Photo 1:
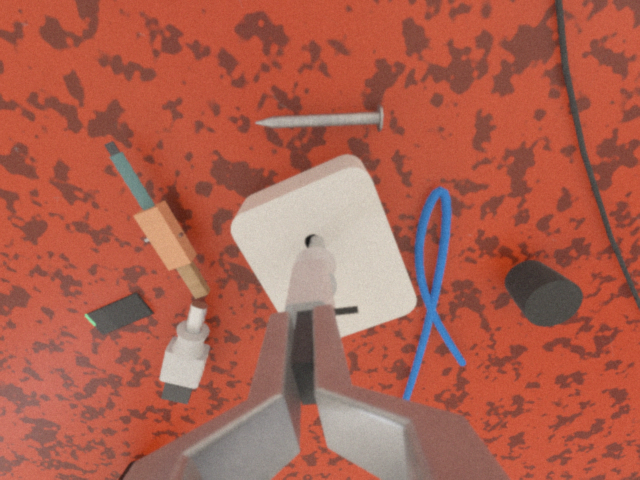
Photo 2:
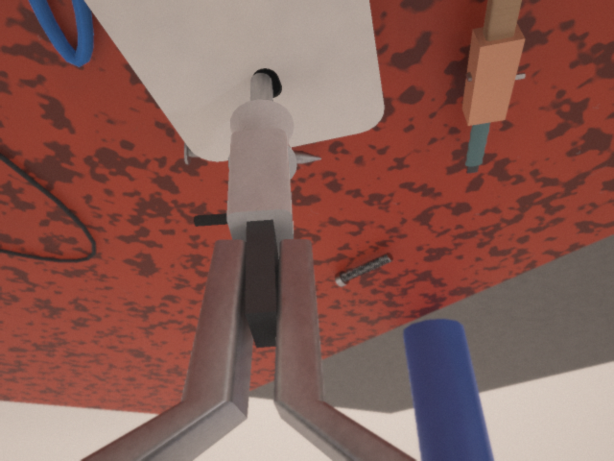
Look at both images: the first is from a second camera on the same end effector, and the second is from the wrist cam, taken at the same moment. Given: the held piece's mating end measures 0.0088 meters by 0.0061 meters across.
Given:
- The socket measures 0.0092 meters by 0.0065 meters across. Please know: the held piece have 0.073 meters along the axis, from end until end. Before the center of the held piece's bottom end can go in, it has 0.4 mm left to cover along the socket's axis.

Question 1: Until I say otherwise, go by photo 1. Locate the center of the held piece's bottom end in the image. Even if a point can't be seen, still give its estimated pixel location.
(317, 243)
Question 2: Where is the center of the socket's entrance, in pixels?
(314, 244)
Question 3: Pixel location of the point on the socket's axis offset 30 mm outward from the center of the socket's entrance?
(313, 280)
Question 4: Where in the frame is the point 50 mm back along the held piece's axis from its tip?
(311, 321)
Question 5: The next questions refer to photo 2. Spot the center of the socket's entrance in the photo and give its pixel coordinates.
(267, 83)
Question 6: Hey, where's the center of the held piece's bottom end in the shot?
(261, 85)
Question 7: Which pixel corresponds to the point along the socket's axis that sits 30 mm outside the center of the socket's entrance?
(263, 162)
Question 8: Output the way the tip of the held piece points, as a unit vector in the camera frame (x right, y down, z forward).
[-0.07, -0.80, 0.59]
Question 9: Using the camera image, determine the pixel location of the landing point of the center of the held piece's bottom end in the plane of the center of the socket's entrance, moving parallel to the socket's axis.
(261, 85)
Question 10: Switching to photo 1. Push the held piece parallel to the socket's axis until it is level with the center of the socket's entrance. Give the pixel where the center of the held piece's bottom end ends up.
(317, 243)
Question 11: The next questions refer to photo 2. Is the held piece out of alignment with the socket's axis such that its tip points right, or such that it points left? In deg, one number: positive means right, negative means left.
-2.7
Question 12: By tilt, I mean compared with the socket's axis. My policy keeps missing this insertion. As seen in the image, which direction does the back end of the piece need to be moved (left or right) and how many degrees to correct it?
Left, 2.7 degrees
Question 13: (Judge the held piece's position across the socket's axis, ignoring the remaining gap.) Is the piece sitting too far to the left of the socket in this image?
Yes
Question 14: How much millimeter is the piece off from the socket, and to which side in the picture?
1.6 mm to the left
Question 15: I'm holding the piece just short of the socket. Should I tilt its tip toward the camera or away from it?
Toward the camera.
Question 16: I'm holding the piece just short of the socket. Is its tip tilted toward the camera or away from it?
Away from the camera.
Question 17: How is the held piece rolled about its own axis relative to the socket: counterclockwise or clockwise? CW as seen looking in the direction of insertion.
clockwise
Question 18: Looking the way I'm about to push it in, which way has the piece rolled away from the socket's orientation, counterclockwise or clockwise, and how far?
Clockwise, 13.9°.
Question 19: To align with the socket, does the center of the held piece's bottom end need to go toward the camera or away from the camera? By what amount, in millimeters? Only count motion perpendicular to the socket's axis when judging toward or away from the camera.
toward, 0.6 mm
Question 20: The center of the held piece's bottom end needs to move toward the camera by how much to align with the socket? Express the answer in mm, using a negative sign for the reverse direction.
0.6
